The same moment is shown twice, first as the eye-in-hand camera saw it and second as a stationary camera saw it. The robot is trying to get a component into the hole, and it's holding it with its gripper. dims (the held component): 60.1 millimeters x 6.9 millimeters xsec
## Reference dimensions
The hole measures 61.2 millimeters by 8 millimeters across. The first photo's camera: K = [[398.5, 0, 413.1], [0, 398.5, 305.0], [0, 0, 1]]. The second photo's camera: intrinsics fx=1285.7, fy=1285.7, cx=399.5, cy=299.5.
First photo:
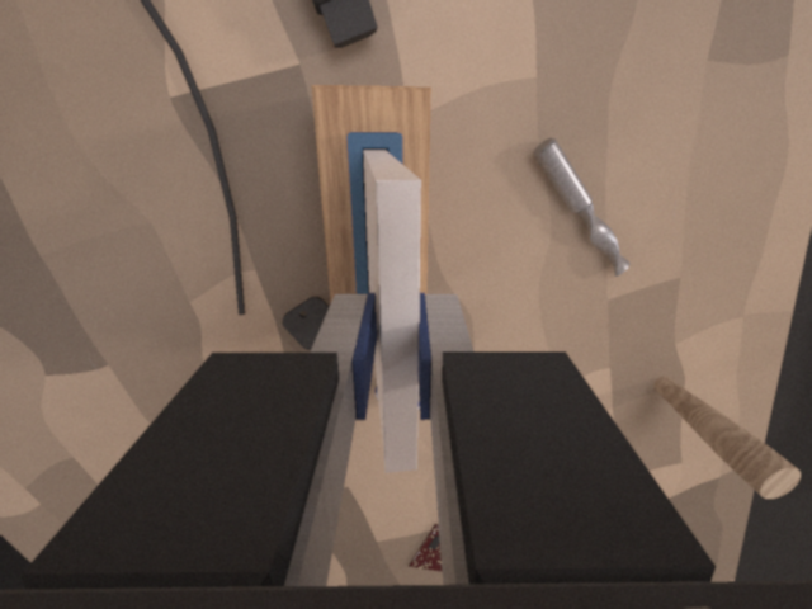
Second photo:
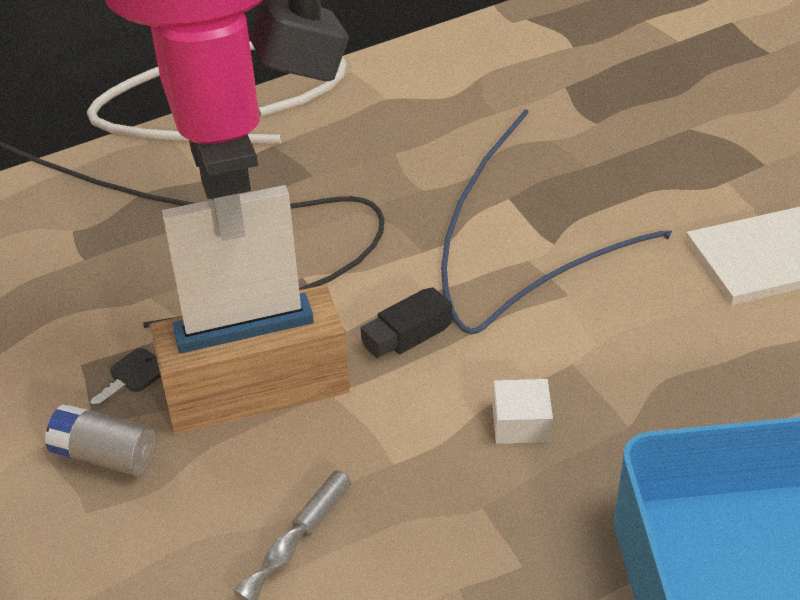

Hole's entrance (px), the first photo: [378, 241]

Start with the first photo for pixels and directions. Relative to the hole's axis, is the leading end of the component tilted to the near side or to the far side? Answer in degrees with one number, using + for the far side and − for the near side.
0
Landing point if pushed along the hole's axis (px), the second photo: [243, 317]
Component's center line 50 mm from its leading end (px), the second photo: [231, 243]

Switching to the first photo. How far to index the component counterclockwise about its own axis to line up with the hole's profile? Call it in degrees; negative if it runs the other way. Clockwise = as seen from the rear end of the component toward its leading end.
0
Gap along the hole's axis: 0 mm

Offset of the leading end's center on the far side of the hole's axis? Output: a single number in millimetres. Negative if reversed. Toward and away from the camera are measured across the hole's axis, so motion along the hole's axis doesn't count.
0
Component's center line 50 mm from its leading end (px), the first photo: [388, 295]
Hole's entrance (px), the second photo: [242, 318]
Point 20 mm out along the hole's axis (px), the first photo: [382, 258]
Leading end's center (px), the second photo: [242, 317]
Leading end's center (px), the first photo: [377, 240]
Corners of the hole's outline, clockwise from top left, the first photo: [363, 149], [387, 149], [391, 317], [370, 318]
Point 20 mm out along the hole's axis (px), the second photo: [238, 289]
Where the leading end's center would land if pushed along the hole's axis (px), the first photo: [377, 240]
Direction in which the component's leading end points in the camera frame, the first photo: [-0.14, -0.41, 0.90]
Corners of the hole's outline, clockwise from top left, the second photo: [182, 326], [298, 300], [302, 310], [185, 336]
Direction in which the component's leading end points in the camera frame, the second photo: [0.02, 0.73, 0.68]

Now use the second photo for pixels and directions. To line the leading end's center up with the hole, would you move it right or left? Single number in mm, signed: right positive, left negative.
0
